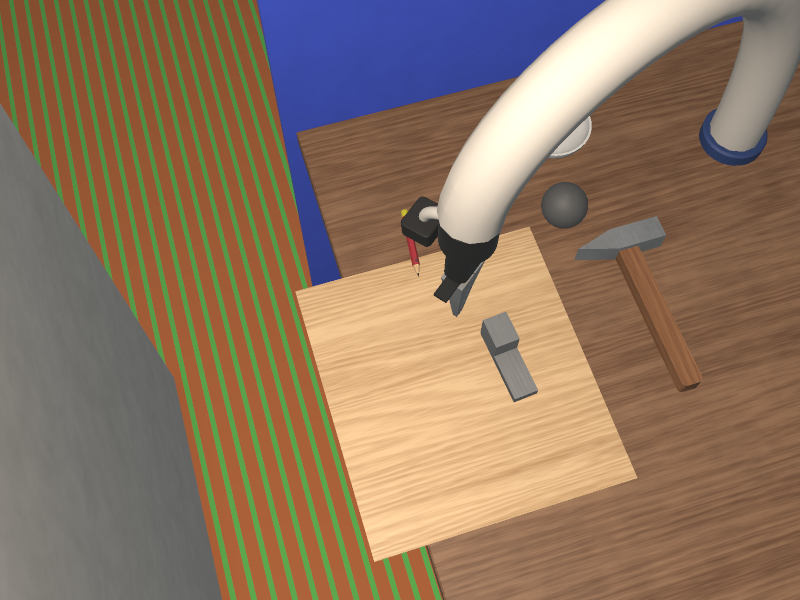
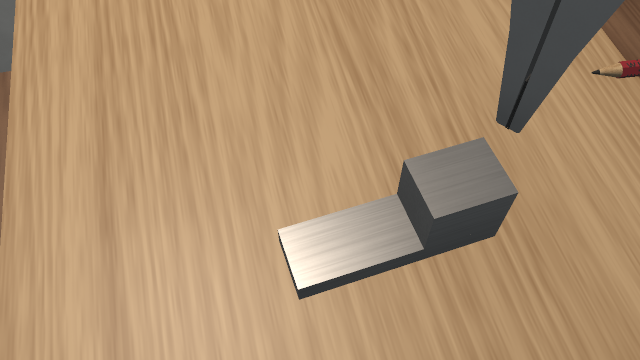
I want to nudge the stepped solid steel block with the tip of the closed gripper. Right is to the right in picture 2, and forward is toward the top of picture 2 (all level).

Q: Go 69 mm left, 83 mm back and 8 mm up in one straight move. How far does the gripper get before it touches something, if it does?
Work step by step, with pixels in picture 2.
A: Path of the gripper's tip: (509, 125) to (389, 264)
Height above the table: 14 mm to 22 mm
After 33 mm, a finger hits the stepped solid steel block at (482, 137).
Answer: About 33 mm
